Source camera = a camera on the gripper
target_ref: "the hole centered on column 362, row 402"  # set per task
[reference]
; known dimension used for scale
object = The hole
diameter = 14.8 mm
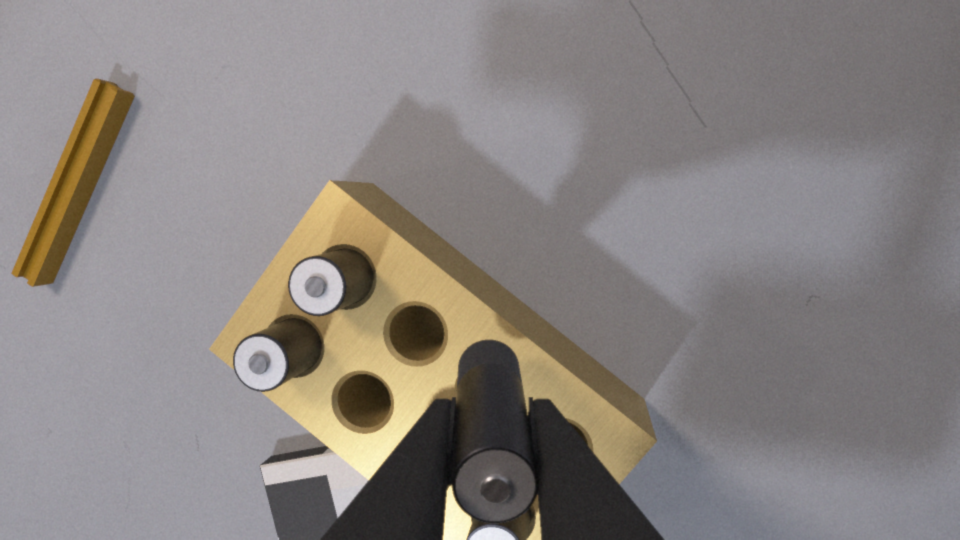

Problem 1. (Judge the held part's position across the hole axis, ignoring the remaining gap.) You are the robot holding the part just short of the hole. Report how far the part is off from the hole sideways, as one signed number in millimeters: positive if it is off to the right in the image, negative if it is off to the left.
+36 mm

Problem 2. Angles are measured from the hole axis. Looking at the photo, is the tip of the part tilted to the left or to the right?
To the left.

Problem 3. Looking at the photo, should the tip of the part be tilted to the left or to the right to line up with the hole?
To the right.

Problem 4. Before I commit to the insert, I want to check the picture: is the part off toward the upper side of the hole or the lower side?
It's off toward the upper side in the picture.

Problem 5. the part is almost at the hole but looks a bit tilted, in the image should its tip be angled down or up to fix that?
its tip should be angled down.

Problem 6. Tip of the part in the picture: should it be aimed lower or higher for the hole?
lower
